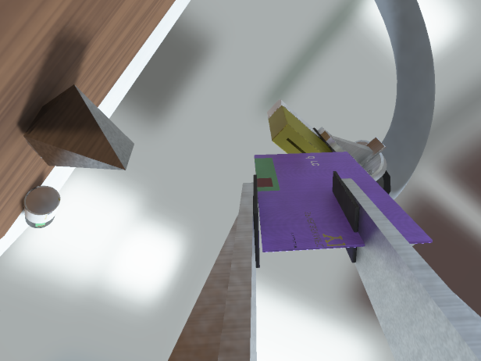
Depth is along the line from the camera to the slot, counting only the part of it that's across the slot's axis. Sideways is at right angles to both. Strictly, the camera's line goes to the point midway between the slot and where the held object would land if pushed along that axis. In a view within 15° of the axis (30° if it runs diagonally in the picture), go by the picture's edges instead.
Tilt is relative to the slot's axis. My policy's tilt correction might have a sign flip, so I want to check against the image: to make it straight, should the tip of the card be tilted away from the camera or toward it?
The tip should be tilted toward the camera.
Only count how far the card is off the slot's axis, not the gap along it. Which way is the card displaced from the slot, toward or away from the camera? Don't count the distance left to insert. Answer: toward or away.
toward
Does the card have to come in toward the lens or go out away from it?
out
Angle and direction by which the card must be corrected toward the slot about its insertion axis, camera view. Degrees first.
42.9° clockwise
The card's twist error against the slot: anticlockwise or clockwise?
The twist error is anticlockwise.
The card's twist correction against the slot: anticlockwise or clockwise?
The twist correction is clockwise.
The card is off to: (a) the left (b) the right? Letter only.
a
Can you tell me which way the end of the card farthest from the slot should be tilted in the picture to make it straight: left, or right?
Left
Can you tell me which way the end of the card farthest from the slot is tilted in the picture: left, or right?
Right
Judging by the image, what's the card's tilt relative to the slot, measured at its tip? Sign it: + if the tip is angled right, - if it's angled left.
-3.5°
